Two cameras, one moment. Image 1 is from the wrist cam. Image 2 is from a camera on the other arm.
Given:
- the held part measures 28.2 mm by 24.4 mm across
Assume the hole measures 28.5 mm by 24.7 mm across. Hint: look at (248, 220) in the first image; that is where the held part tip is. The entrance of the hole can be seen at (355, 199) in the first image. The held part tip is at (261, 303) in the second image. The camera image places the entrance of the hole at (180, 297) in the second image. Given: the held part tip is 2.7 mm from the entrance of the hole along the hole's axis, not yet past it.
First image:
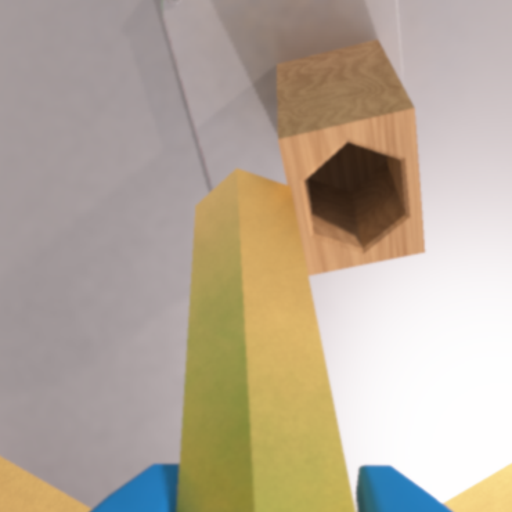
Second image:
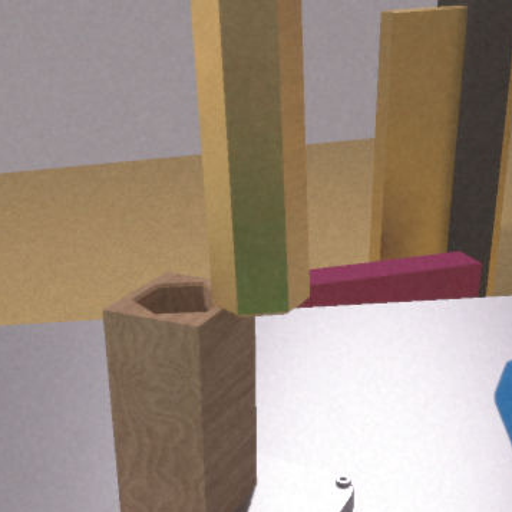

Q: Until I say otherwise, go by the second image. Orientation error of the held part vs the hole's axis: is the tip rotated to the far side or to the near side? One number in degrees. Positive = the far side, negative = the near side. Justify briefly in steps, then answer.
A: If it were straight, the held part would be seen about 69° from end-on
It's seen about 71° from end-on
Its rear end leans 71 - 69 = 2° to the far side, so its tip points to the near side
Answer: -2

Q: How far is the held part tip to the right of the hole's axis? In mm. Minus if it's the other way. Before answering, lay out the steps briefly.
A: Tip at (261, 303), hole at (180, 297)
Gap along the axis ≈ 2.7 mm
Pushed straight in, it lands at (261, 312)
Its miss has a component of 80.2 px right
Scale that way ≈ 3.33 px/mm
Offset = 80.2 / 3.33 = 24.1 mm
Answer: 24.1

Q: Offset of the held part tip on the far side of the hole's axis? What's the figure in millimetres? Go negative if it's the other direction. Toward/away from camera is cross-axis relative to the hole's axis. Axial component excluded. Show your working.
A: The second image: tip at (261, 303), hole at (180, 297)
The first image: tip at (248, 220), hole at (355, 199)
Let g be the gap along the axis, d the offset away from the second image's camera, and s the offset to the right in the second image
s ≈ 24.1 mm
In the second image it looks -3.0 mm out along the axis: 0.94 g + 0.35 d - 0.02 s = -3.0
In the first image it looks -2.7 mm out along the axis: 0.38 g + 0.85 d + 0.36 s = -2.7
Solving: g = 2.8 mm, d = -14.6 mm
Answer: -14.6

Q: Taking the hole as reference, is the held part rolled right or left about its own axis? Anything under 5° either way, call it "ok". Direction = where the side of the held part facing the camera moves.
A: ok

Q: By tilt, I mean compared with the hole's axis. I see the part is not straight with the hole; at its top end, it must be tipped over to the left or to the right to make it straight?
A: It must be tipped to the right.

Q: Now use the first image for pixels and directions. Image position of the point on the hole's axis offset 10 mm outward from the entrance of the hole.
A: (359, 215)

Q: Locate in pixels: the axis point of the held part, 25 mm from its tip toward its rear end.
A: (251, 266)

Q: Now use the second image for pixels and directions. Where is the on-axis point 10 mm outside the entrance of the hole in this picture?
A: (179, 266)

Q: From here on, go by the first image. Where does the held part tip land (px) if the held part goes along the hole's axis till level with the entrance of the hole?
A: (248, 216)

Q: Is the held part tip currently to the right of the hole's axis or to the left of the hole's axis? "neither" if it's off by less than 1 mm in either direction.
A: left

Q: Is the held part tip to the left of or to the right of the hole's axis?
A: left
